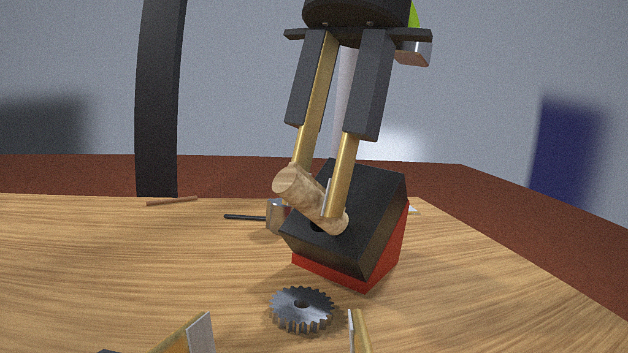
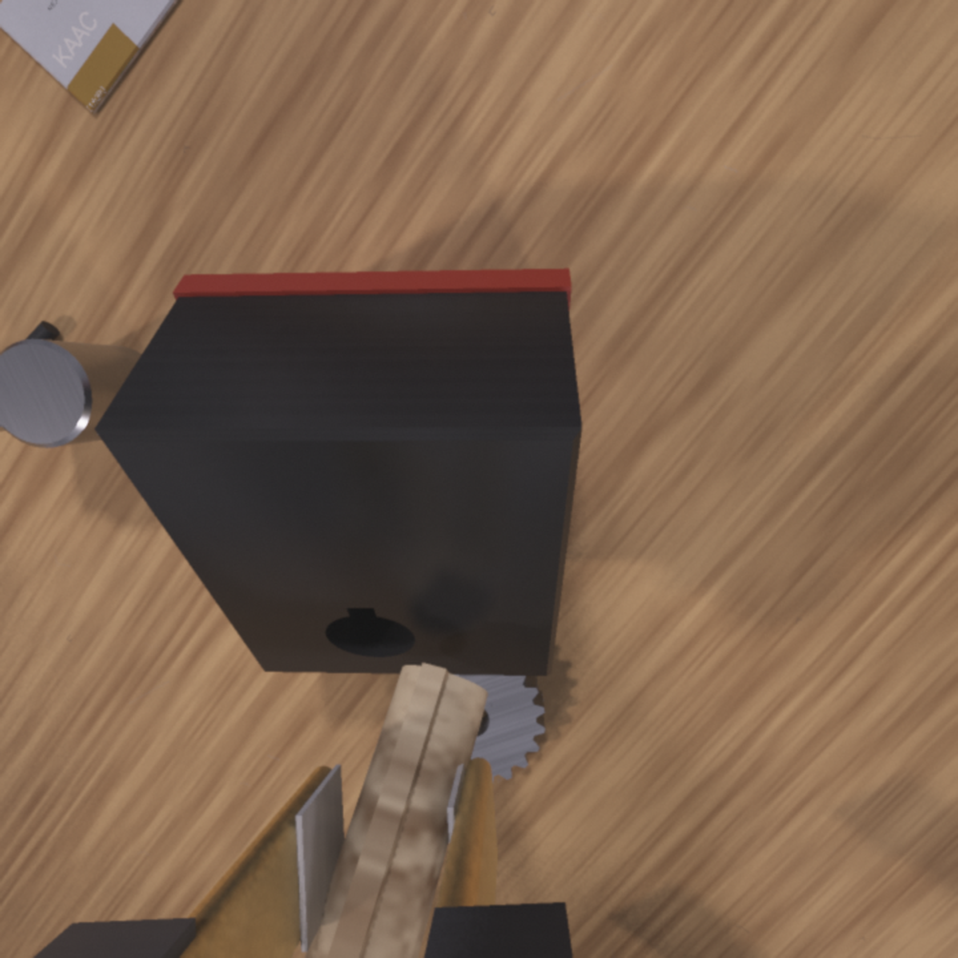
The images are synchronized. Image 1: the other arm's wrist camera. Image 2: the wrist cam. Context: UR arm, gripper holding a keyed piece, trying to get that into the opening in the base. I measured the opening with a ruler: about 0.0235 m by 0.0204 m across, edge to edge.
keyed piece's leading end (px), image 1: (337, 223)
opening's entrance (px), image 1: (322, 221)
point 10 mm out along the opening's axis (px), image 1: (318, 213)
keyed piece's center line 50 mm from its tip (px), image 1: (293, 187)
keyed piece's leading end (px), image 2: (445, 681)
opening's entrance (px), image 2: (370, 637)
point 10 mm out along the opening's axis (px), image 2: (363, 679)
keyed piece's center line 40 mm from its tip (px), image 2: (381, 892)
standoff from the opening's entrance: 9 mm
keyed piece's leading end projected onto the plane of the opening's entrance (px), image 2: (447, 642)
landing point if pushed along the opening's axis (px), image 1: (340, 229)
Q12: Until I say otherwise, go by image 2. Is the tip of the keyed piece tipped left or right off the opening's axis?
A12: right
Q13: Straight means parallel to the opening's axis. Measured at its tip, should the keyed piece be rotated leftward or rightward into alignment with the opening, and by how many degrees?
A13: Leftward, 12.4°
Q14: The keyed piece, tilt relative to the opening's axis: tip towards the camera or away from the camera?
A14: towards
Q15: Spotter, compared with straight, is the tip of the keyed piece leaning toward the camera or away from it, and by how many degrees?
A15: Toward the camera, 13.5°
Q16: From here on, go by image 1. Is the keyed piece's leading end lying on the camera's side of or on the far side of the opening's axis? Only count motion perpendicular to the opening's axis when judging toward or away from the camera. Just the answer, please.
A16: camera's side
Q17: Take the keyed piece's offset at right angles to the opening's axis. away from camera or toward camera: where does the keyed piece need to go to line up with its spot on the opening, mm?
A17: away from camera, 15 mm
